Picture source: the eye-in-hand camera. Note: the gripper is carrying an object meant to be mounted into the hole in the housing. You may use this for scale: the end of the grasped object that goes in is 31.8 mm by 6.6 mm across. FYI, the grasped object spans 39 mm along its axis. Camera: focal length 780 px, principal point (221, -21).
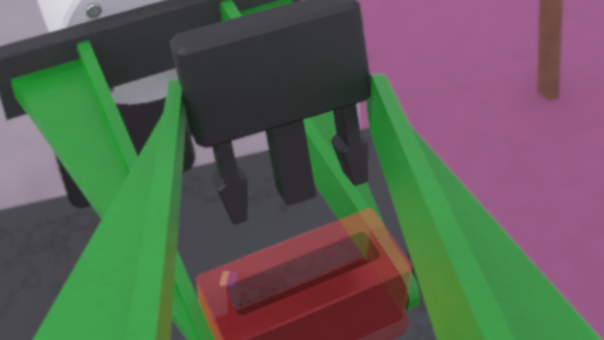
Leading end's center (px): (296, 194)
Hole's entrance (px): (304, 271)
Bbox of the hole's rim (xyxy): [224, 230, 382, 317]
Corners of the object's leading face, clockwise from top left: (224, 207), (355, 166), (368, 181), (233, 225)
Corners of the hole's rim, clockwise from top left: (224, 286), (364, 230), (382, 257), (238, 317)
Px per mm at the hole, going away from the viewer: 4.4
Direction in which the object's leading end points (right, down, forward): [0.18, 0.93, 0.31]
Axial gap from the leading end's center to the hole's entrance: 15.0 mm
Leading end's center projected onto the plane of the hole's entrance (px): (295, 240)
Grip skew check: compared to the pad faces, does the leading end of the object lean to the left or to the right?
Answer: Right
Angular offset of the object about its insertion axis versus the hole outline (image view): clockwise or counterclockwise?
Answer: clockwise
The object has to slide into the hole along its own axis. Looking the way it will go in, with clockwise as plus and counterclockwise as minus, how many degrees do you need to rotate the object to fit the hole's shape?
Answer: -6°
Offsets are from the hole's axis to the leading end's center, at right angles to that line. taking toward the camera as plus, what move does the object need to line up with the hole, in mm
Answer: +7.3 mm
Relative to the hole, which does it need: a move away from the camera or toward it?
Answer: toward
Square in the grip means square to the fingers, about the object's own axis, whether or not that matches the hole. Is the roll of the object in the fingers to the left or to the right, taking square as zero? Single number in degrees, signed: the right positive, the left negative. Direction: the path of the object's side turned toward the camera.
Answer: 14
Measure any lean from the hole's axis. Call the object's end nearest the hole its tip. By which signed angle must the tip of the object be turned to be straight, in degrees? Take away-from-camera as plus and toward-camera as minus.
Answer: +17°
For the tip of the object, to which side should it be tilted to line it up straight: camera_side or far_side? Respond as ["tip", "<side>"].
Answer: ["tip", "far_side"]
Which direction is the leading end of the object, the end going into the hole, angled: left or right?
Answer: right
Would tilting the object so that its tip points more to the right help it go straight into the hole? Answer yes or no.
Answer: no
